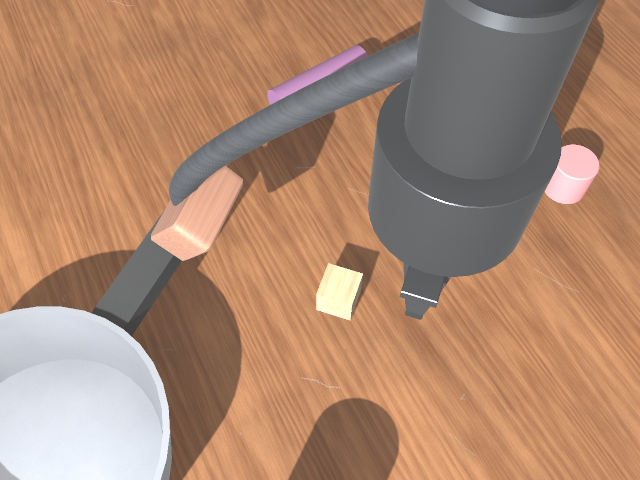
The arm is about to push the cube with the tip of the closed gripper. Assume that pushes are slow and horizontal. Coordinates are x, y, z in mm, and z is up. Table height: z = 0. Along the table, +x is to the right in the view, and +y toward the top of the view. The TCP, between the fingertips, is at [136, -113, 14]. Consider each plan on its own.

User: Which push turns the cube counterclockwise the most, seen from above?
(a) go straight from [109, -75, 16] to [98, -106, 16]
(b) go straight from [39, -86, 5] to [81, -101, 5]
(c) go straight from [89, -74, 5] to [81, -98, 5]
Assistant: (c)
